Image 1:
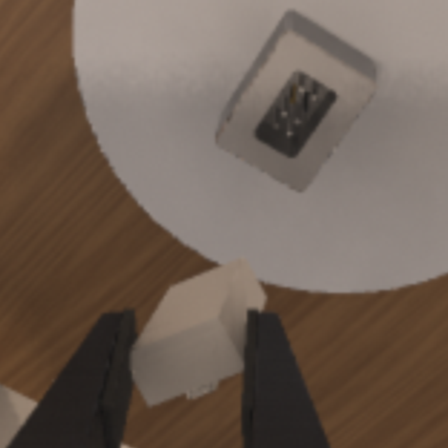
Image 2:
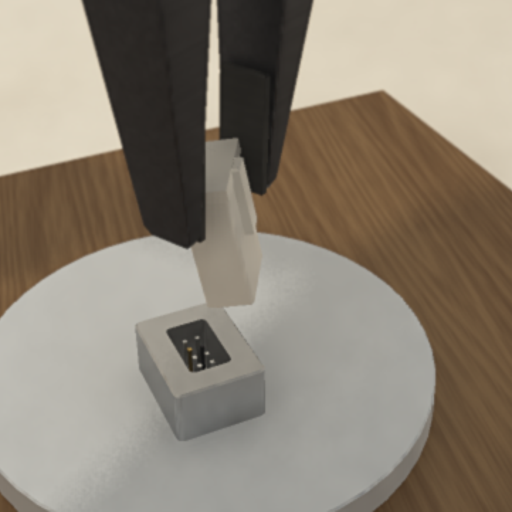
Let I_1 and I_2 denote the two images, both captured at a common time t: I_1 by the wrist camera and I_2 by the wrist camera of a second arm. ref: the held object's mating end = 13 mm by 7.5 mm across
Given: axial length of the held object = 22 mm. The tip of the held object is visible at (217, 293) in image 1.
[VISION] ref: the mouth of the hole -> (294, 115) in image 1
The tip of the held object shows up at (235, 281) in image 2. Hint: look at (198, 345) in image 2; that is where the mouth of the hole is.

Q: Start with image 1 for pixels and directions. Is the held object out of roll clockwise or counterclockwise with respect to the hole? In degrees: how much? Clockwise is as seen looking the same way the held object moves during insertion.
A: 30.7° clockwise
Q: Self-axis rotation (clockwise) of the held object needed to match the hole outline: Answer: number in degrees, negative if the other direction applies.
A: -30.7
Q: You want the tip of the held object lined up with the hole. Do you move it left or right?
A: Right
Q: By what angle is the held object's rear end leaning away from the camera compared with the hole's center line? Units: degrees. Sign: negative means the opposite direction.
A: -7.2
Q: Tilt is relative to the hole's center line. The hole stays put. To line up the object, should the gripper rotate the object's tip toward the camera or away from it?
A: Rotate the tip 7.2° toward the camera.
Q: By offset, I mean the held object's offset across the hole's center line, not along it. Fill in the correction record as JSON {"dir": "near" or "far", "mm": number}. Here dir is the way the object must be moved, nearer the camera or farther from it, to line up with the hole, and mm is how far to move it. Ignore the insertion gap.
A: {"dir": "near", "mm": 17.6}
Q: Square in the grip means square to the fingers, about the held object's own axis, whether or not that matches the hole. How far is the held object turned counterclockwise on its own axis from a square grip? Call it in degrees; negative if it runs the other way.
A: 26.4
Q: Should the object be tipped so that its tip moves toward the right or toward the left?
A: Its tip should move toward the left.
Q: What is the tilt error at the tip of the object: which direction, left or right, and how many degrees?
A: Right, 7.3°
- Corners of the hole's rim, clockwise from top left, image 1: (296, 67), (339, 94), (293, 160), (250, 135)
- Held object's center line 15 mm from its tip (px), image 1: (194, 339)
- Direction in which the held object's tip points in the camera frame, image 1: [0.14, -0.38, 0.91]
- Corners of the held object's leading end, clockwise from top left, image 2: (218, 258), (263, 254), (254, 305), (206, 309)
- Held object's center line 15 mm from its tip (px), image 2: (215, 203)
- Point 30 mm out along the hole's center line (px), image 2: (190, 209)
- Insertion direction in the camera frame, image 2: [0.02, 0.86, 0.51]
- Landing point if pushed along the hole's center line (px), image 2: (239, 411)
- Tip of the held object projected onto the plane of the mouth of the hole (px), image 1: (233, 205)
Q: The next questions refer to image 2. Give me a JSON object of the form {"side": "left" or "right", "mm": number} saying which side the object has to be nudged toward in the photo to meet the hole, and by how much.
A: {"side": "left", "mm": 6.9}
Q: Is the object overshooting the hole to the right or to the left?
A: right
